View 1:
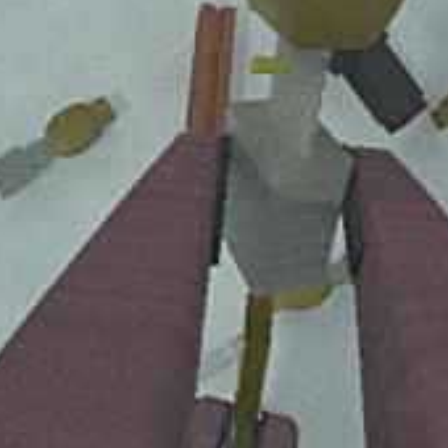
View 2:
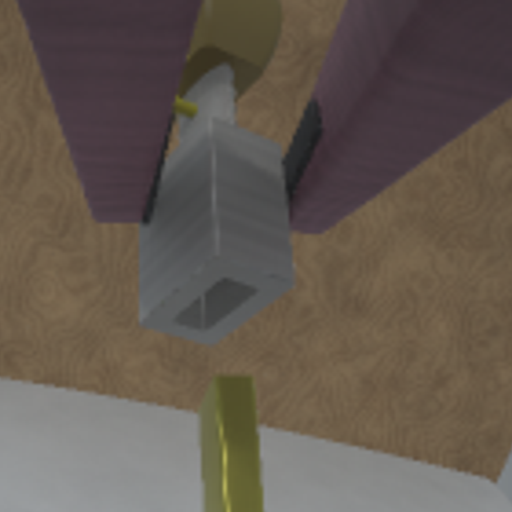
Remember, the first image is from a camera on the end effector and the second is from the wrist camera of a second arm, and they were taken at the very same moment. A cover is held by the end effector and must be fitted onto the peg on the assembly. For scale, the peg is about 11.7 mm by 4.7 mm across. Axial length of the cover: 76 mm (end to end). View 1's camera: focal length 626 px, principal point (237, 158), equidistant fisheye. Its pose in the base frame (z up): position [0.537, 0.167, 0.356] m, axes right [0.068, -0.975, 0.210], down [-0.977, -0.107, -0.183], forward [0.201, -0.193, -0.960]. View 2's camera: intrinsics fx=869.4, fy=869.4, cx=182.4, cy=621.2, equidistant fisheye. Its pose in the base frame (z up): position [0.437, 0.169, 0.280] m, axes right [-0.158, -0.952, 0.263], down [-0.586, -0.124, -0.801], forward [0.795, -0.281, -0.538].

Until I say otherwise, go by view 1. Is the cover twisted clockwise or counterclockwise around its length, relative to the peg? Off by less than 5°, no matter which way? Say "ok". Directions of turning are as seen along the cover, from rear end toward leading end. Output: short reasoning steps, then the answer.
Across its leading end, its midline runs from (231, 258) to (299, 247)
Matched to the peg, that would run from (229, 248) to (303, 256)
So it's rolled about 22° counterclockwise
Final answer: counterclockwise
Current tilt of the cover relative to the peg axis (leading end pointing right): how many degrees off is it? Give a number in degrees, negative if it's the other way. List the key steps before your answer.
Leading end at (266, 252)
30 mm back along its center line: (295, 87)
If it were straight, that would be at (287, 91)
The difference has a component of 7.0 px right
At about 7.31 px/mm, that's 7.0 / 7.31 = 1.0 mm
Its rear end leans asin(1.0 / 30) = 2° that way, so its leading end points left
Final answer: -2
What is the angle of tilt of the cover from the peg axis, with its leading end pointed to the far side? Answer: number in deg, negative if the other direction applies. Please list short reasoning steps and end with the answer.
If it were straight, the cover would be seen about 47° from end-on
It's seen about 50° from end-on
Its rear end leans 50 - 47 = 3° to the far side, so its leading end points to the near side
Final answer: -3
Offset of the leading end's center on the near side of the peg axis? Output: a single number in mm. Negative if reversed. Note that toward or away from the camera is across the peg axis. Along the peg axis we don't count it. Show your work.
View 1: leading end at (266, 252), peg at (258, 317)
View 2: leading end at (214, 305), peg at (225, 394)
Let g be the gap along the axis, d the offset away from view 1's camera, and s the offset to the right in view 1
s ≈ -0.2 mm
In view 1 it looks 10.7 mm out along the axis: 0.65 g + 0.76 d = 10.7
In view 2 it looks 11.4 mm out along the axis: 0.93 g - 0.37 d - 0.05 s = 11.4
Solving: g = 13.3 mm, d = 2.7 mm
Final answer: -2.7
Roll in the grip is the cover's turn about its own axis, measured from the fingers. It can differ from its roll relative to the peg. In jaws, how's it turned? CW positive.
-22°
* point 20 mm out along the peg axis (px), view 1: (270, 233)
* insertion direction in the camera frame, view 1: [-0.07, 0.82, 0.57]
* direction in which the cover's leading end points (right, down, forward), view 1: [-0.11, 0.84, 0.53]
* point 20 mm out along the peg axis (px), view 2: (215, 251)
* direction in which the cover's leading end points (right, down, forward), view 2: [0.02, 0.98, -0.18]
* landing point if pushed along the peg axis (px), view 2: (220, 402)
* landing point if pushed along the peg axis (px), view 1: (259, 306)
